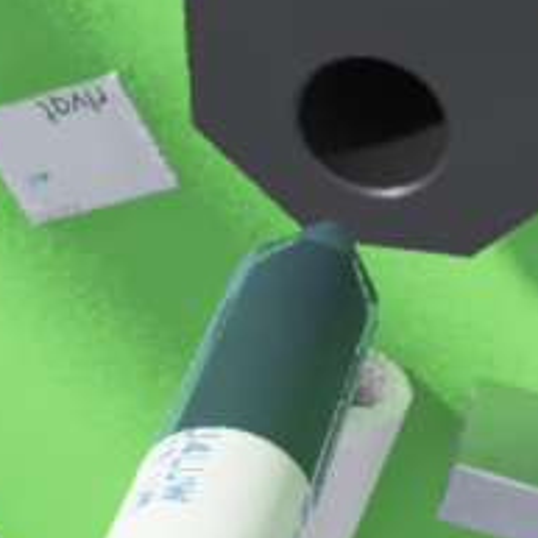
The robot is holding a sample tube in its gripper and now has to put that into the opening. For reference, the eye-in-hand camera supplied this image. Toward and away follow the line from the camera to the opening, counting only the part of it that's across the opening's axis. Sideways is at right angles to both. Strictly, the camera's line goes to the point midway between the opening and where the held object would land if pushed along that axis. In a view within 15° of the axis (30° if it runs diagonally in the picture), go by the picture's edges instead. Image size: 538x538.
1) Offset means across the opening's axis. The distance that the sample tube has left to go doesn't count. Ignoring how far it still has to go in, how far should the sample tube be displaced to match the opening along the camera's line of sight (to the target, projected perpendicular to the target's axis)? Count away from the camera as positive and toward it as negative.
+1.3 mm
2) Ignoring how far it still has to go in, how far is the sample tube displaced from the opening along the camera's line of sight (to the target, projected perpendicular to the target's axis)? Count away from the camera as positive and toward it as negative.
-1.3 mm
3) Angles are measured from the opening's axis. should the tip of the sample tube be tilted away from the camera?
no
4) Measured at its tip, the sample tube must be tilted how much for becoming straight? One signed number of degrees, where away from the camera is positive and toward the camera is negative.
-3°
